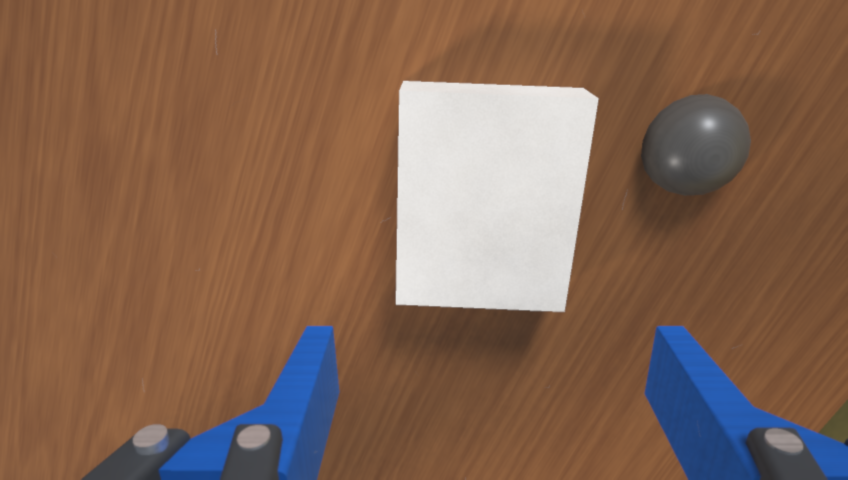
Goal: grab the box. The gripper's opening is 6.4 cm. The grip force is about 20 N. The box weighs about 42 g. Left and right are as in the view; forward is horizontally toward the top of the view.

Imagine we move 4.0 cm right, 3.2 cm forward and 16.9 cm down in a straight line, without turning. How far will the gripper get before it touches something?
About 12.6 cm
